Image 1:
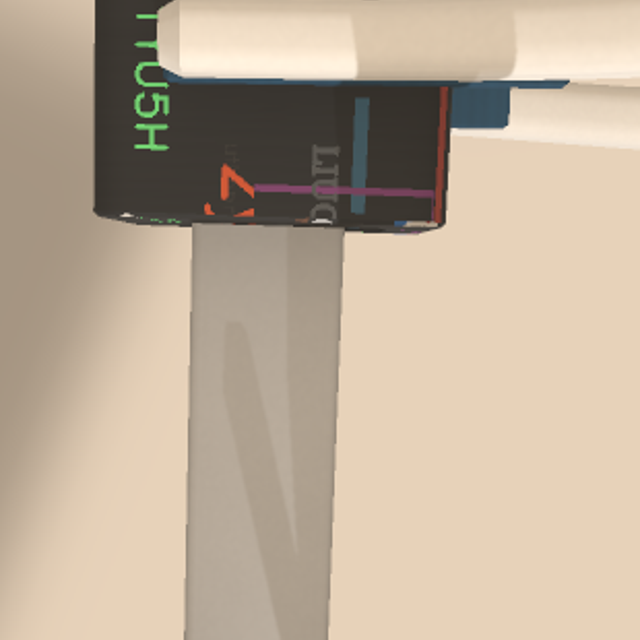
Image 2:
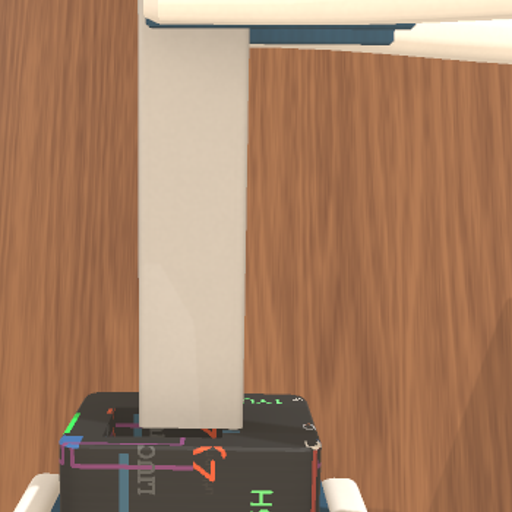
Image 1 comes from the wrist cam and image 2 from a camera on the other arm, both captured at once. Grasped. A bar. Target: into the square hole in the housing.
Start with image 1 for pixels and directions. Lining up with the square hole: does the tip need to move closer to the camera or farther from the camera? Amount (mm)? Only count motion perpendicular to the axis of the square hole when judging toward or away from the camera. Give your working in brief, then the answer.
Image 1: tip at (270, 227), square hole at (304, 228)
Image 2: tip at (192, 415), square hole at (165, 421)
Let g be the gap along the axis, d the offset away from image 1's camera, and s the offset to the right in image 1
s ≈ -3.5 mm
In image 1 it looks 0.1 mm out along the axis: 1.0 g + 0.02 d = 0.1
In image 2 it looks 4.0 mm across the axis (right is positive): -1.0 d - 0.08 s = 4.0
Solving: g = 0.2 mm, d = -3.7 mm
So: farther, 3.7 mm
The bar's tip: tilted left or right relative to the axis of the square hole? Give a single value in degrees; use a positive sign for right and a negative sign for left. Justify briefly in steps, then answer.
Tip at (270, 227)
30 mm back along its center line: (261, 514)
If it were straight, that would be at (261, 514)
The difference has a component of 0.0 px left
At about 9.36 px/mm, that's 0.0 / 9.36 = 0.0 mm
Its rear end leans asin(0.0 / 30) = 0° that way
So: 0
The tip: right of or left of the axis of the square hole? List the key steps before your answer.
Tip at (270, 227), square hole at (304, 228)
Gap along the axis ≈ 0.1 mm
Pushed straight in, it lands at (270, 226)
Its miss has a component of 34.1 px left
Scale that way ≈ 9.6 px/mm
Offset = 34.1 / 9.6 = 3.6 mm
So: left
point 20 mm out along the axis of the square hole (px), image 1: (297, 417)
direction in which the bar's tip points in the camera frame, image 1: [0.03, -0.98, -0.19]
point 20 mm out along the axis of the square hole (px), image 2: (165, 286)
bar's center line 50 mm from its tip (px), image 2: (194, 72)
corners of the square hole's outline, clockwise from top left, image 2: (115, 407), (222, 408), (221, 438), (102, 436)
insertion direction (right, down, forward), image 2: [-0.01, 0.98, 0.18]
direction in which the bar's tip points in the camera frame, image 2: [-0.01, 0.98, 0.18]
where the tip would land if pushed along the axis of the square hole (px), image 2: (192, 416)
